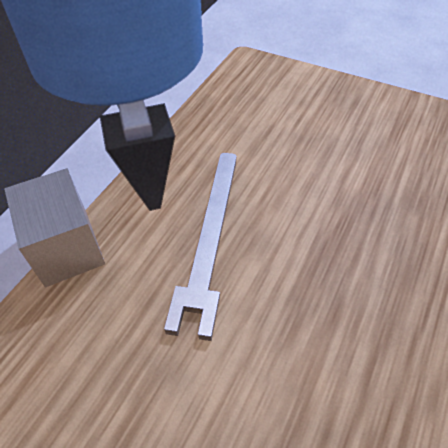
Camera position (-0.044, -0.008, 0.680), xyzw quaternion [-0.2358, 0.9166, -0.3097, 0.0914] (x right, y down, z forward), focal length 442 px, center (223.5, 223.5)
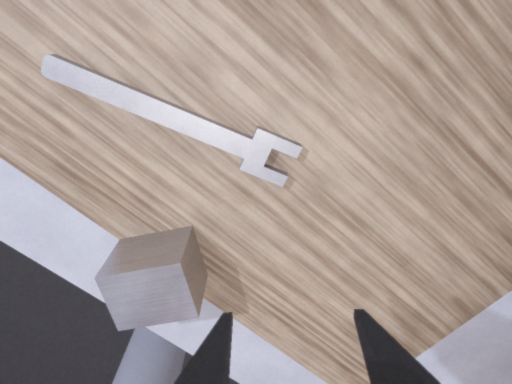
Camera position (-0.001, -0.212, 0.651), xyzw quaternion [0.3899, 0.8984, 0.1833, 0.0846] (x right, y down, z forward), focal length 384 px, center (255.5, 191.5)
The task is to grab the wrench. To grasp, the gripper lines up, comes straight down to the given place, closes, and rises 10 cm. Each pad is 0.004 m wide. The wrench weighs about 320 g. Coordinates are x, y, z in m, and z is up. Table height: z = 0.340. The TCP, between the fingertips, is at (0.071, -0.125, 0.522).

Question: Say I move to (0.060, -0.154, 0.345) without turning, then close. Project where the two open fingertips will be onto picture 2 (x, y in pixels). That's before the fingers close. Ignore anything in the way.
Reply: (229, 140) and (291, 137)

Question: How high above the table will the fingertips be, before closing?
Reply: 0.005 m

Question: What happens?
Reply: A finger hits the wrench on the way in.
